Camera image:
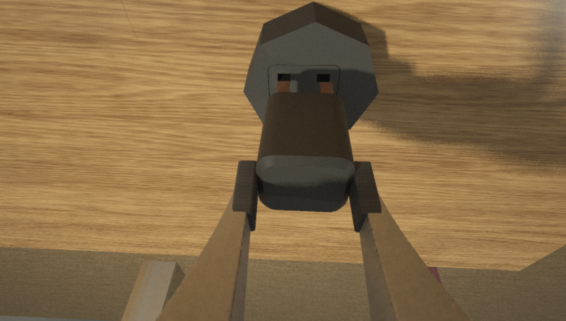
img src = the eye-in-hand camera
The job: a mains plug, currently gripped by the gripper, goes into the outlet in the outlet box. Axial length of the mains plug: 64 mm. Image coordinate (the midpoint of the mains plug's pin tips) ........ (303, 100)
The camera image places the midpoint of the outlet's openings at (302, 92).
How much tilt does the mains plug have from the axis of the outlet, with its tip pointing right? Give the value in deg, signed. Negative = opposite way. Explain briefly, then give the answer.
Tip at (303, 100)
50 mm back along its center line: (303, 165)
If it were straight, that would be at (305, 169)
The difference has a component of 2.0 px left
At about 2.34 px/mm, that's 2.0 / 2.34 = 0.9 mm
Its back end leans asin(0.9 / 50) = 1° that way, so its tip points right
=> 1

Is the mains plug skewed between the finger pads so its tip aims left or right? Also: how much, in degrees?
right, 2 degrees

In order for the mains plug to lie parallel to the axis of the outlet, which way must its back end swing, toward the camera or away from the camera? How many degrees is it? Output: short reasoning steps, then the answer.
If it were straight, the mains plug would be seen about 35° from end-on
It's seen about 33° from end-on
Its back end leans 35 - 33 = 2° toward the camera, so its tip points away from the camera
=> away, 2 degrees

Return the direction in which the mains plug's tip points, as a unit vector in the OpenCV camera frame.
[0.05, -0.71, 0.70]

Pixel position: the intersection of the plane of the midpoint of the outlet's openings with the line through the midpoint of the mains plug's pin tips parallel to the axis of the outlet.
(303, 88)
